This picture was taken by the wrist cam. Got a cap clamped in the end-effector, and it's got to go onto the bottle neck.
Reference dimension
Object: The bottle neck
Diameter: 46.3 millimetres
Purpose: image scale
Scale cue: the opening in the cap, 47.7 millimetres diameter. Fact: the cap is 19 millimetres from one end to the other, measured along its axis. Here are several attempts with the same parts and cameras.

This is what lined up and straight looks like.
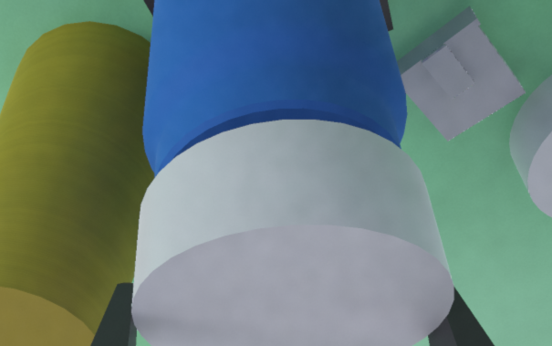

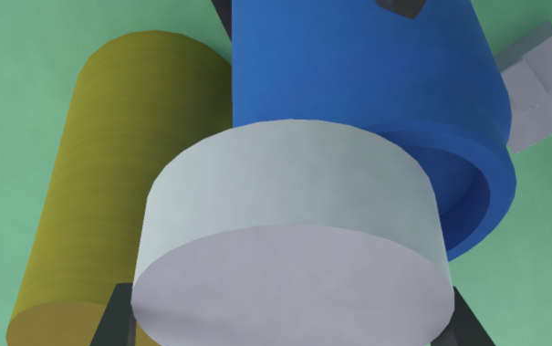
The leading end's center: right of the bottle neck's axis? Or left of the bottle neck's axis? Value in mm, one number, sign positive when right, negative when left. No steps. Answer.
-16.3
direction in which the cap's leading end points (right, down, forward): [0.09, -0.84, 0.53]
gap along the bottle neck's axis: 2.2 mm
